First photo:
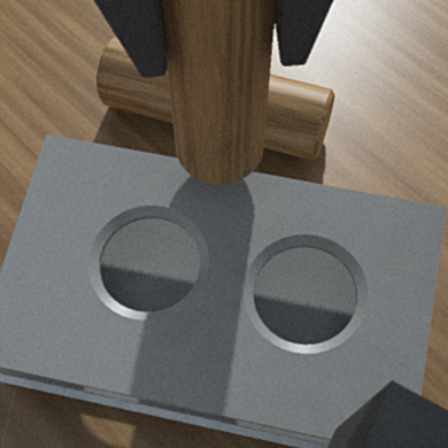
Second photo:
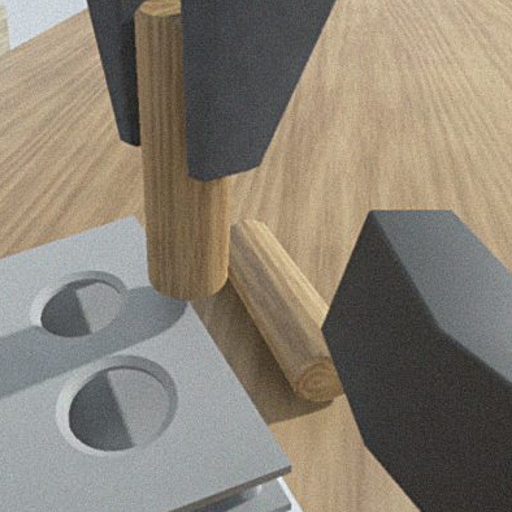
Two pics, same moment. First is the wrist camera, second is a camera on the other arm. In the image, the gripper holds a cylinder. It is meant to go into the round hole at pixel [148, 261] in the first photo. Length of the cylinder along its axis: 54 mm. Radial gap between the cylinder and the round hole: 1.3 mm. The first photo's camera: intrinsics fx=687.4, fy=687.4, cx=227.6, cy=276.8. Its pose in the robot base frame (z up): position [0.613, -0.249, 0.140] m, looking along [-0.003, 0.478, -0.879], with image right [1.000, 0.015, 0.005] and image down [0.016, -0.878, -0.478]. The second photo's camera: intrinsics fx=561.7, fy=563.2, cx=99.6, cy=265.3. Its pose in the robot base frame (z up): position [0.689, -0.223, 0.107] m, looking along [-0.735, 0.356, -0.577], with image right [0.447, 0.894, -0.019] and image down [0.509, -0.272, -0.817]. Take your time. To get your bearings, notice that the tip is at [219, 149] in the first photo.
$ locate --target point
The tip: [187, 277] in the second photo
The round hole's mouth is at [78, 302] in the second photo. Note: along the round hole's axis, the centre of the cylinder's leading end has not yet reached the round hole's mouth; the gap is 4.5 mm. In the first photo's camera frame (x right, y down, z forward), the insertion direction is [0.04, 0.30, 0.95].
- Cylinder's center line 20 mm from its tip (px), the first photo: [219, 79]
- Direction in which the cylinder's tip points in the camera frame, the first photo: [0.00, 0.40, 0.91]
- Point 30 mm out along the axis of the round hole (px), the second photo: [43, 190]
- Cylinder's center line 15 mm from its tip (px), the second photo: [187, 217]
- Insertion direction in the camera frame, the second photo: [0.20, 0.77, 0.60]
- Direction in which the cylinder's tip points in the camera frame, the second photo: [0.09, 0.79, 0.60]
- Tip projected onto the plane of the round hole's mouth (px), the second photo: [189, 292]
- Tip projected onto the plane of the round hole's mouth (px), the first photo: [220, 160]
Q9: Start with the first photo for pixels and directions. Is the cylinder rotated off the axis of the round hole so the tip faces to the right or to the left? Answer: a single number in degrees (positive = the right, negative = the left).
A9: -4
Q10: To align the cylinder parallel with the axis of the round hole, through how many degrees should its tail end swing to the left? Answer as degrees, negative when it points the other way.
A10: 4
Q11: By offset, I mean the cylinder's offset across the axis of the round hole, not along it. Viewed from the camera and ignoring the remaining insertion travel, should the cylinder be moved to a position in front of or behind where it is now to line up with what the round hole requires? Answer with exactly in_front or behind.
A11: in_front
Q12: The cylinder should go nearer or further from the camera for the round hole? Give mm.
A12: Nearer, 17 mm.
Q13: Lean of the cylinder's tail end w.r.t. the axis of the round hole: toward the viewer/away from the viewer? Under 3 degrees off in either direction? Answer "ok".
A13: Away
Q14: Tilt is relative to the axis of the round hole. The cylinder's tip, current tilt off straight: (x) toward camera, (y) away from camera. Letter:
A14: x
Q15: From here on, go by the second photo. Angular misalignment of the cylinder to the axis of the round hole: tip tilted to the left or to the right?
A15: Left
